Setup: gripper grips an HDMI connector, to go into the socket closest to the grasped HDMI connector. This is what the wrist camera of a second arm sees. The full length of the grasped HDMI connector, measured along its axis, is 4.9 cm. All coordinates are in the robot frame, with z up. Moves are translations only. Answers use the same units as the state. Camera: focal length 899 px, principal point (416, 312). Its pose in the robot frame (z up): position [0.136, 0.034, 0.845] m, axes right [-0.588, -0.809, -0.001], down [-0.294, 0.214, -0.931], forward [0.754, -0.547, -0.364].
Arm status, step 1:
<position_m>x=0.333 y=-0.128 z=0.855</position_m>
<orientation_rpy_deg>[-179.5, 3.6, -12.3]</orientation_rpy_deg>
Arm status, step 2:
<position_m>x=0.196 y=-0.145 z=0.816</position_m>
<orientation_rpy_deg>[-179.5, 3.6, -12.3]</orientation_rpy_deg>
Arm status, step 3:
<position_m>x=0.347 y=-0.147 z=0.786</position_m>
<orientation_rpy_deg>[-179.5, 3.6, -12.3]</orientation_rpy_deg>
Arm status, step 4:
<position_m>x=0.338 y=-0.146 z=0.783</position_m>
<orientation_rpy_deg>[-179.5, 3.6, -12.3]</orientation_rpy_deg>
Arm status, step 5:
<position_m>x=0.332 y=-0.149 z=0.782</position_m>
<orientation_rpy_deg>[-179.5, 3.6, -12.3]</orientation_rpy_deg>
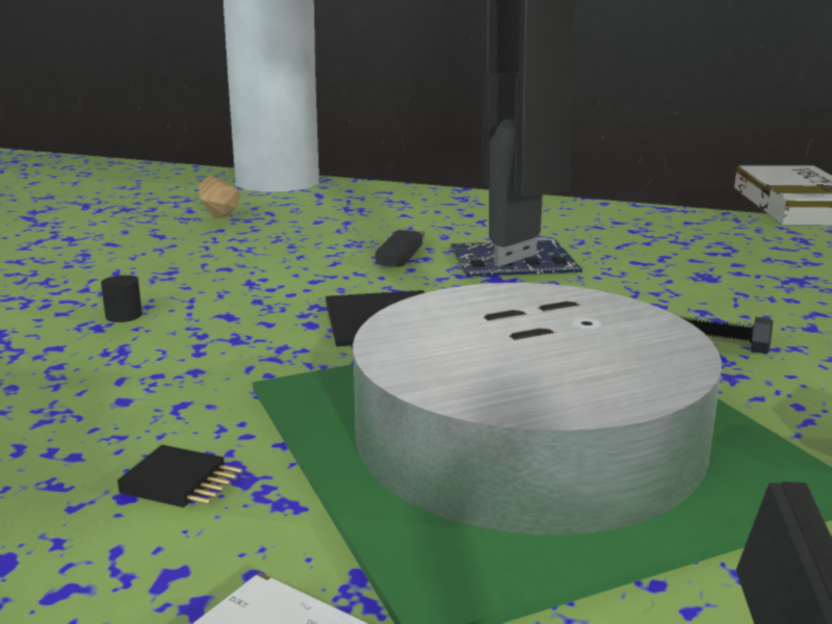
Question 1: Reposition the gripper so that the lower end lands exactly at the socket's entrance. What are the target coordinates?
x=0.336 y=-0.149 z=0.761
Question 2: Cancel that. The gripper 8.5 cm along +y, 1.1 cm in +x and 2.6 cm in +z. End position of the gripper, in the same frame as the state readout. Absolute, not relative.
x=0.343 y=-0.064 z=0.808
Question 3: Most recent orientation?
[-179.5, 3.6, -12.3]
